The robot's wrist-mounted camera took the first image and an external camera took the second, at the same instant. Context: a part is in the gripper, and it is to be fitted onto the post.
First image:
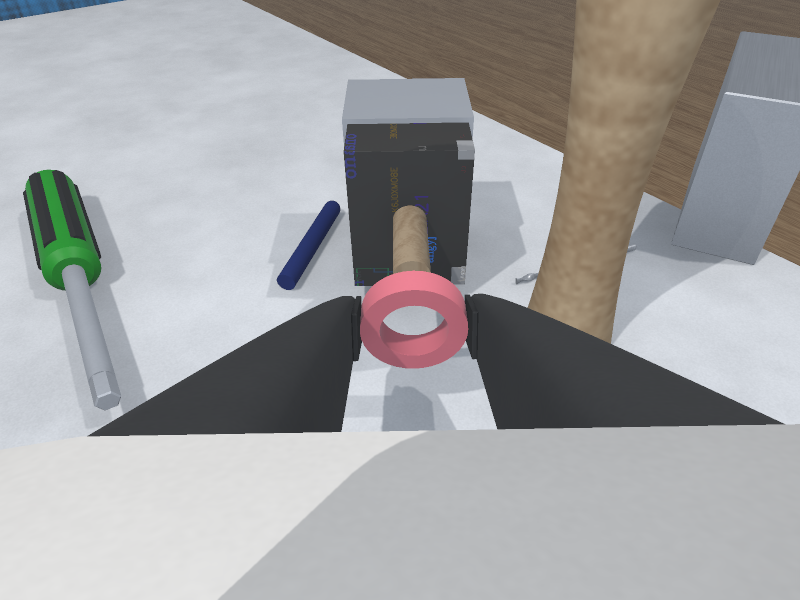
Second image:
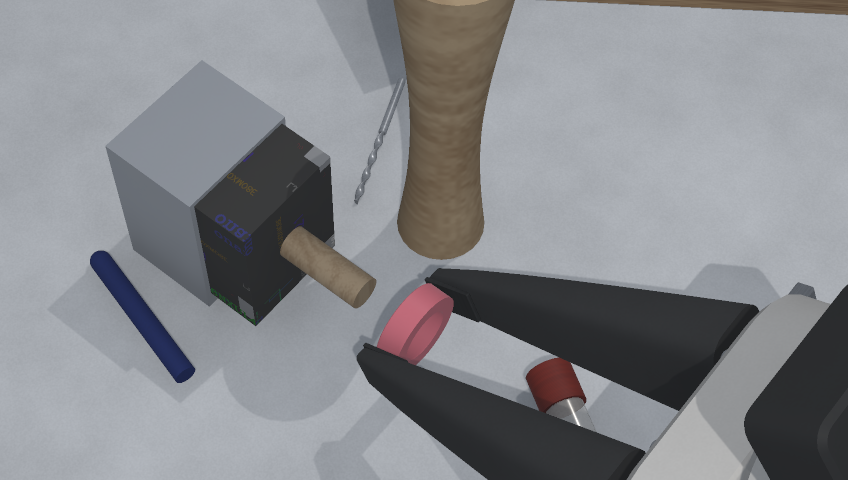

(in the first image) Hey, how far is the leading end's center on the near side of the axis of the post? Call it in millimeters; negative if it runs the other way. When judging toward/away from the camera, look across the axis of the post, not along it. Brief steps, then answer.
The first image: leading end at [413, 311], post at [411, 276]
The second image: leading end at [404, 321], post at [364, 293]
Let g be the gap along the axis, d the offset away from the first image's camera, and s the offset to the right in the first image
s ≈ 0.0 mm
In the first image it looks 9.9 mm out along the axis: 0.62 g + 0.78 d = 9.9
In the second image it looks 15.6 mm out along the axis: 0.95 g + 0.3 d + 0.12 s = 15.6
Solving: g = 16.6 mm, d = -0.5 mm
=> +0.5

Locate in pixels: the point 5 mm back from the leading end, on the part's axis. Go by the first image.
[413, 323]

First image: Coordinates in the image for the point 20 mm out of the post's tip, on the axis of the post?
[413, 320]

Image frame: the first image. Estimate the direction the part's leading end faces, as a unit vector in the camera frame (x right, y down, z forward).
[-0.01, -0.66, 0.75]

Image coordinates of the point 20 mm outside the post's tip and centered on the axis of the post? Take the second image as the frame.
[412, 327]

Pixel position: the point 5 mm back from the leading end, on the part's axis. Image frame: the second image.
[416, 329]

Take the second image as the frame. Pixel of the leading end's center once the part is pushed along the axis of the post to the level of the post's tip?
[364, 292]

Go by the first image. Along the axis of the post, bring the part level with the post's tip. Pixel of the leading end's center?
[411, 275]
